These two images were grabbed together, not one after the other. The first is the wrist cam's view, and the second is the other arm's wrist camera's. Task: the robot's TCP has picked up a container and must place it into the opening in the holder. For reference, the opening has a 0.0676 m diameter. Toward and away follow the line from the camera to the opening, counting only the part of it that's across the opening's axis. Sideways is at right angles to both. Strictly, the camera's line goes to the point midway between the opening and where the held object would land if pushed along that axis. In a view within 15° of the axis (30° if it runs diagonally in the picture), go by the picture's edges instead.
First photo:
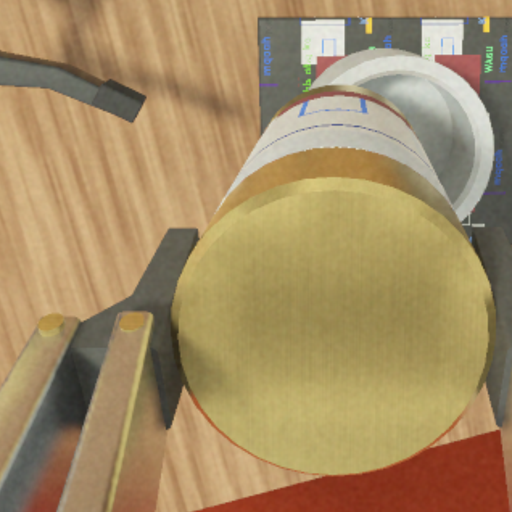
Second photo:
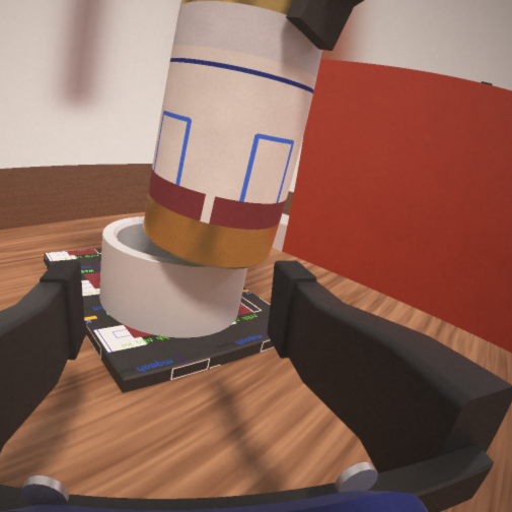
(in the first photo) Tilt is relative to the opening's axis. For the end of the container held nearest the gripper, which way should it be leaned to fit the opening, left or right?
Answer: right
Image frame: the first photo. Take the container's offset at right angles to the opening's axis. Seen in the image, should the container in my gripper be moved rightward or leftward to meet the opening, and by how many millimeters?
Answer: Rightward, 22.1 mm
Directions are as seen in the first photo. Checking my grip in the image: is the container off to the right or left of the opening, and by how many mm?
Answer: Left, 22.1 mm
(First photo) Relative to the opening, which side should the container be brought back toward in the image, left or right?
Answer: Right
